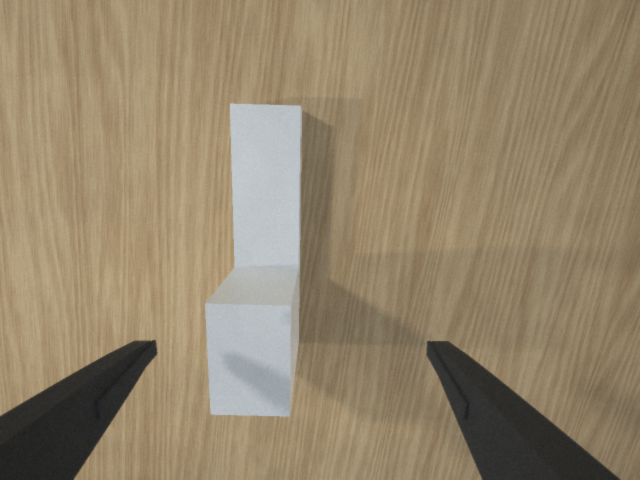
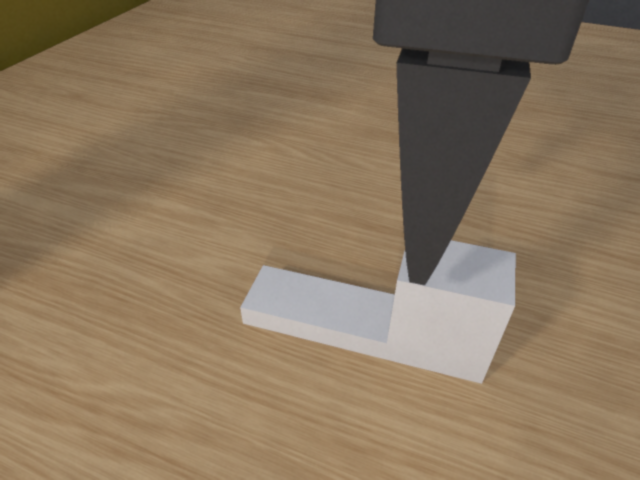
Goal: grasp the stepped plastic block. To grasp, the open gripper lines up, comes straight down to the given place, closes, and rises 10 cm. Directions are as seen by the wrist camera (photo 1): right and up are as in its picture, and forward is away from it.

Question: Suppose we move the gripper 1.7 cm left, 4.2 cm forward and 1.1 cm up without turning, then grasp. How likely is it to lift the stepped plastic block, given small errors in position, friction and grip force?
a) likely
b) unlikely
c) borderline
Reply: a

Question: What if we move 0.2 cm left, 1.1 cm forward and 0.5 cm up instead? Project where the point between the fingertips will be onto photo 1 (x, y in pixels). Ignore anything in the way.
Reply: (290, 325)

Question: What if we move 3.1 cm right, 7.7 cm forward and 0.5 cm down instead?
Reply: (355, 314)
